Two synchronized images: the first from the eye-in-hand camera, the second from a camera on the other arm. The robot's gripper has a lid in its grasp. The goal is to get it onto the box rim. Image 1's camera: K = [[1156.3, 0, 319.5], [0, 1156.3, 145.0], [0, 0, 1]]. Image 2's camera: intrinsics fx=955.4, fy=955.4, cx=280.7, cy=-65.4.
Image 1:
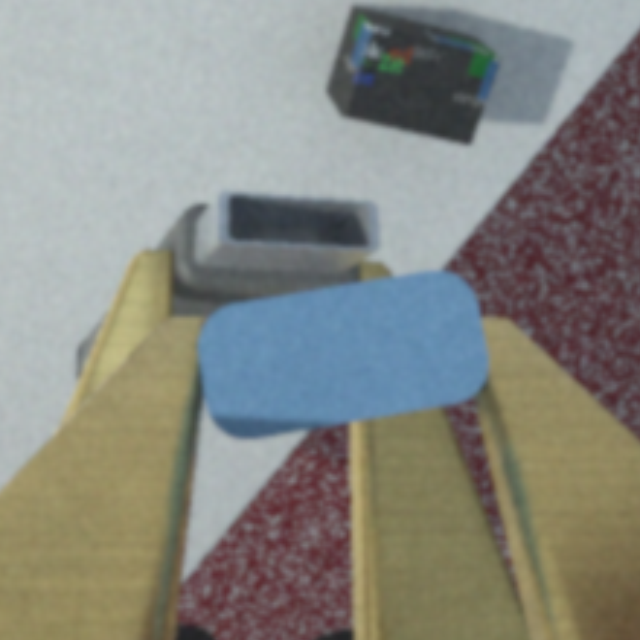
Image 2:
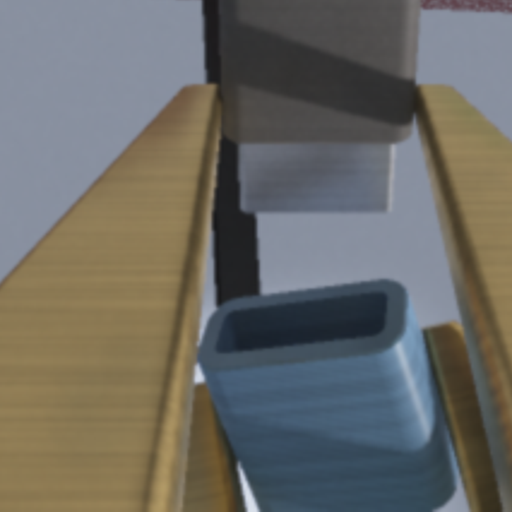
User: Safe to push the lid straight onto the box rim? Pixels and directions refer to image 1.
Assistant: Not yet. Swing the lid's rear end 17° right and 6° up in the image, pivoting on its leading end. Turn it 9° clockwise, as seen from its rear end. Move the lid 3 mm left and 17 mm up in the image. Then slide it straight on.
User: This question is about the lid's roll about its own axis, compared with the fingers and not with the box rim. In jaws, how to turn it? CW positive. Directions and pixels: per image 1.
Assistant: +10°
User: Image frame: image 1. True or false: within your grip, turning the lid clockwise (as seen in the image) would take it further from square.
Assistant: False
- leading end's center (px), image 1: (334, 367)
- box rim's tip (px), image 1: (300, 221)
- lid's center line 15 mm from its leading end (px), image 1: (339, 359)
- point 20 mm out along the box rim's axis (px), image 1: (361, 167)
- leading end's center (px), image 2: (301, 322)
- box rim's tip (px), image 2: (315, 196)
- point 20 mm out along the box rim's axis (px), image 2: (313, 314)
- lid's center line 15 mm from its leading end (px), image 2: (337, 422)
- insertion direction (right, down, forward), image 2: [0.00, -0.92, -0.40]
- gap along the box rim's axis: 4 mm
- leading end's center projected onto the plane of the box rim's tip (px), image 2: (301, 295)
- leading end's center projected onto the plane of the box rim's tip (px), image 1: (322, 373)
